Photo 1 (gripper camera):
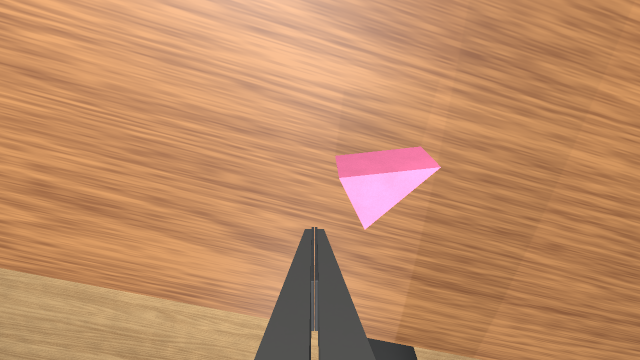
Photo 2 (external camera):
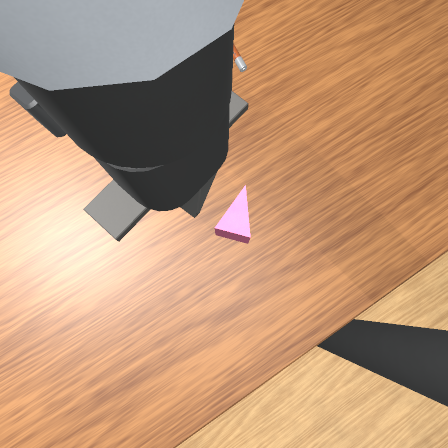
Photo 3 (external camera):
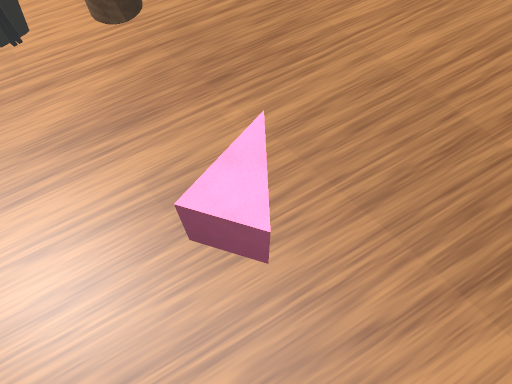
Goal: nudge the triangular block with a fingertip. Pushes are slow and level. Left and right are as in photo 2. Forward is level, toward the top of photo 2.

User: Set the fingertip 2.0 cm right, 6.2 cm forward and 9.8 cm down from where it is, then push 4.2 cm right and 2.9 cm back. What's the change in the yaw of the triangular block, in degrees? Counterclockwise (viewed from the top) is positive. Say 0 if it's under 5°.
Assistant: -49
